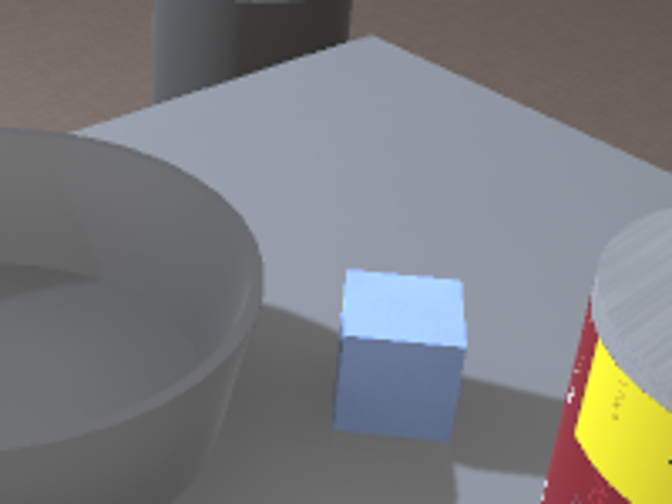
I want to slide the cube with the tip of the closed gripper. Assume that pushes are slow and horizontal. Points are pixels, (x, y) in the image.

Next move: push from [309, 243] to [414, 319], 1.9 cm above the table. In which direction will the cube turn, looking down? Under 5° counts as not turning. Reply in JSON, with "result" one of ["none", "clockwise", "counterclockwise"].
{"result": "clockwise"}
